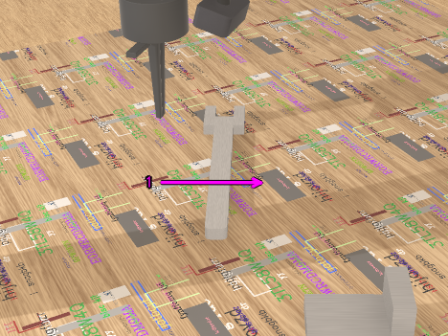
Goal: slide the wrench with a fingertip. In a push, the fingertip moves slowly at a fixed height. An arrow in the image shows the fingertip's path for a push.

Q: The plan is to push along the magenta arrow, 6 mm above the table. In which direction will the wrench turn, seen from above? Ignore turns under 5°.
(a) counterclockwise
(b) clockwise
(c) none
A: a
